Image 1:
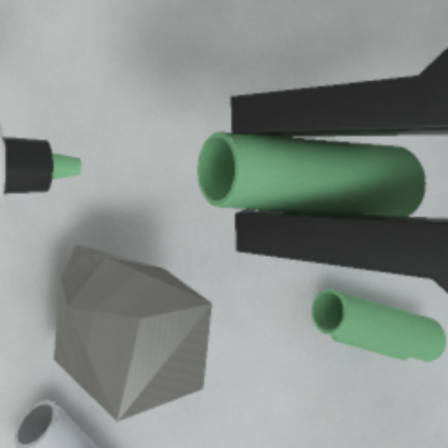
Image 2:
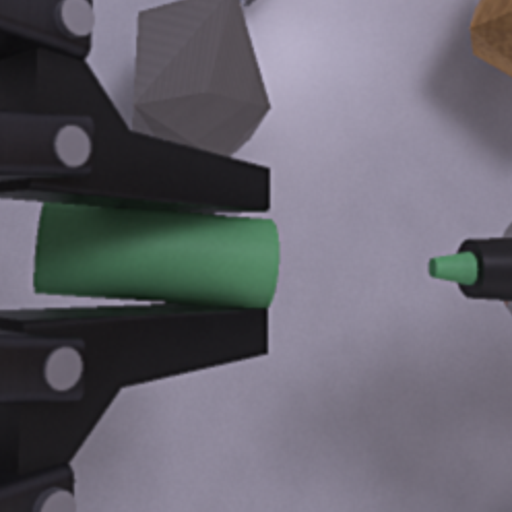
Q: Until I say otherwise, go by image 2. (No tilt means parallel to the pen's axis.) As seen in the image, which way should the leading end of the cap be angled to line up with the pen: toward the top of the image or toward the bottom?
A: top

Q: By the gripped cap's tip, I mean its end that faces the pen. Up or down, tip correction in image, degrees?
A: Up 3°

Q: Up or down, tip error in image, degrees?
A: Down 3°
